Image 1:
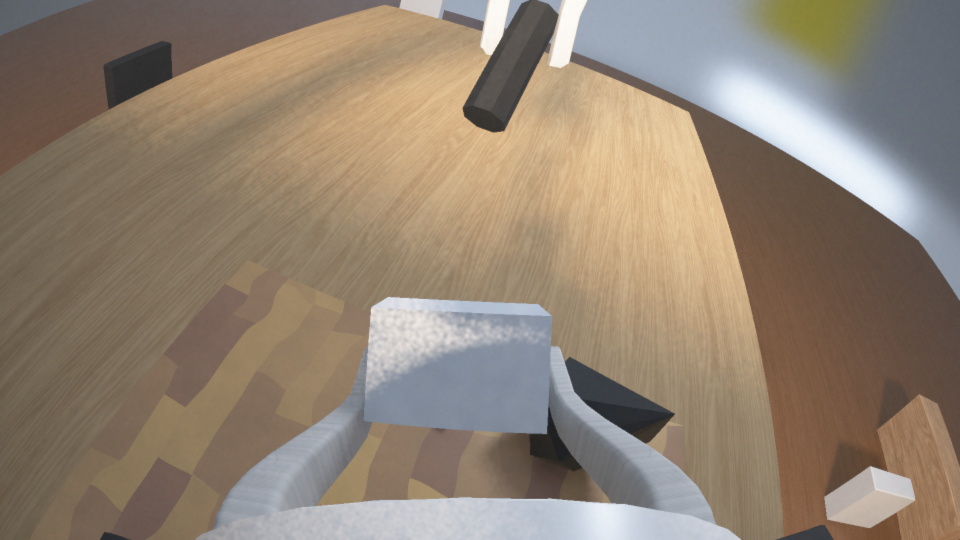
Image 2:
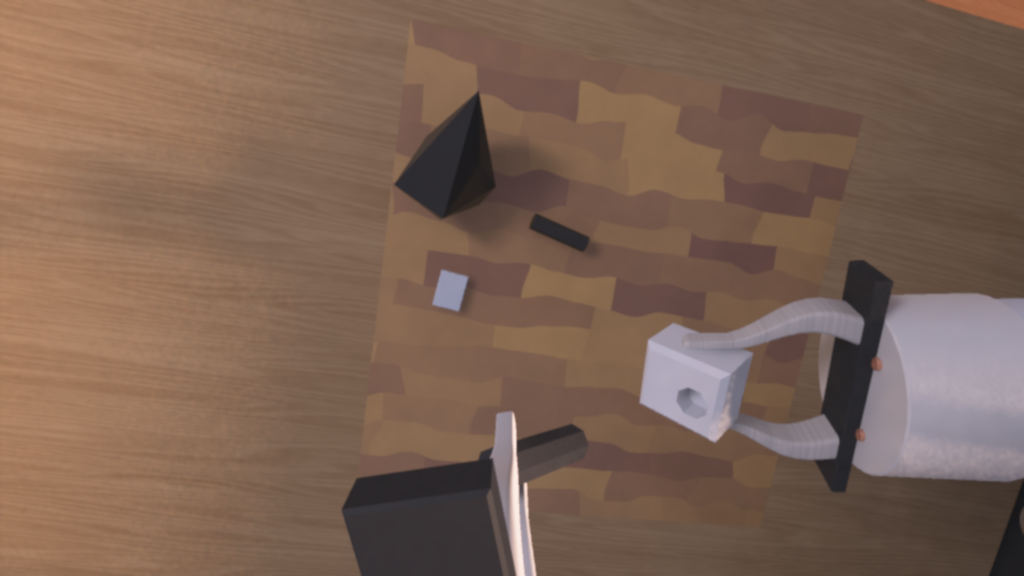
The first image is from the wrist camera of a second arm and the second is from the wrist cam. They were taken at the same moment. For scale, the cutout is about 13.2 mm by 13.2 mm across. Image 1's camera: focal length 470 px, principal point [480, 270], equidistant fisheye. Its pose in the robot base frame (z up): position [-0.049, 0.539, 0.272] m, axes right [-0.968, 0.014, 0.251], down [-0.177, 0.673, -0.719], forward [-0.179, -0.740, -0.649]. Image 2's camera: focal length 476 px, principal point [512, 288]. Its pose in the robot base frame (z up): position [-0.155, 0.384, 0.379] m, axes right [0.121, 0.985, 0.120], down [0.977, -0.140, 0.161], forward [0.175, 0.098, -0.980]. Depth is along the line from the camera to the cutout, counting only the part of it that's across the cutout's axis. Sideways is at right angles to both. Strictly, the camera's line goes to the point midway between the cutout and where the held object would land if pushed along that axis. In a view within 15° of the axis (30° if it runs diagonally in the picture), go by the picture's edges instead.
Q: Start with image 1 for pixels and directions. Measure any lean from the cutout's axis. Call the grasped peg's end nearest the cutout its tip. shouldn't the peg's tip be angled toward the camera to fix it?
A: yes
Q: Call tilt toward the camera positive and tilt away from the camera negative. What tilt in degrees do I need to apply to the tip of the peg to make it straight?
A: +4°
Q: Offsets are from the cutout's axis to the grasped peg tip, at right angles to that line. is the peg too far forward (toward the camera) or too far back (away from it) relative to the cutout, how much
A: too far back, 18 mm
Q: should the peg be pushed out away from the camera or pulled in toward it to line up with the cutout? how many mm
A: pulled in toward the camera, 18 mm
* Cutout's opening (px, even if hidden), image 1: [456, 306]
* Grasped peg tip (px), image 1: [483, 119]
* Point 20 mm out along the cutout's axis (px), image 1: [462, 216]
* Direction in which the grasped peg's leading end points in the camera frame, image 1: [-0.42, 0.90, -0.13]
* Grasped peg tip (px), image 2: [572, 442]
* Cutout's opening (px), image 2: [691, 403]
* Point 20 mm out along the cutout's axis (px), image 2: [667, 425]
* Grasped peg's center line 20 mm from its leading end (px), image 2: [540, 454]
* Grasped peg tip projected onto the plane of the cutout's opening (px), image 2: [653, 380]
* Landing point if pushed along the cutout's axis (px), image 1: [472, 316]
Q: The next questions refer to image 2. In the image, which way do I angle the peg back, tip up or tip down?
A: Tip up
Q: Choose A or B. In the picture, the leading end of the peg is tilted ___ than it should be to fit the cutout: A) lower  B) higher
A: A
